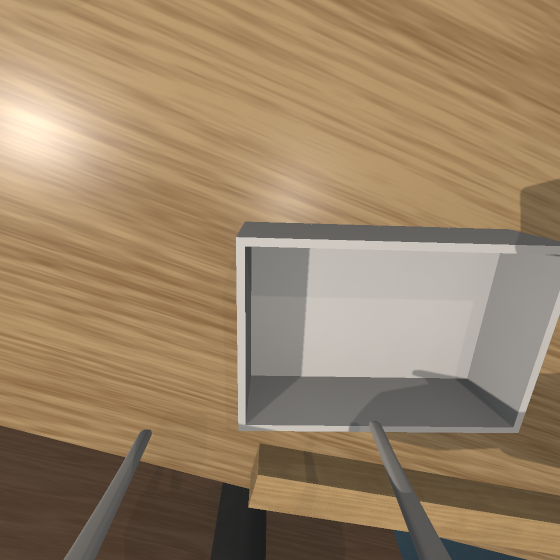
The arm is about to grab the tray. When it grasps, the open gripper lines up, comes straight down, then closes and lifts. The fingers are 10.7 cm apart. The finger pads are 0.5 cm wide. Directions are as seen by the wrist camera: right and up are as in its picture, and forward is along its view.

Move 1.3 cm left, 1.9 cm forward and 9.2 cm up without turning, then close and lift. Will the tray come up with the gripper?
Yes

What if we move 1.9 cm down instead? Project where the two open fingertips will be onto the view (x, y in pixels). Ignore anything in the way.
[151, 470] and [369, 461]

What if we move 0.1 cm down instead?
[151, 433] and [369, 425]

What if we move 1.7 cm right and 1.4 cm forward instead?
[194, 419] and [392, 411]

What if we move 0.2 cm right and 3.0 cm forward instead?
[176, 407] and [358, 400]

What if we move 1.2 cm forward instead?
[160, 421] and [362, 414]

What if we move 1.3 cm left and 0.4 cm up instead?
[125, 424] and [343, 416]

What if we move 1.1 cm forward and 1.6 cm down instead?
[160, 452] and [363, 444]

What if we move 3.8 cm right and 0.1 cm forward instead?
[228, 431] and [444, 423]
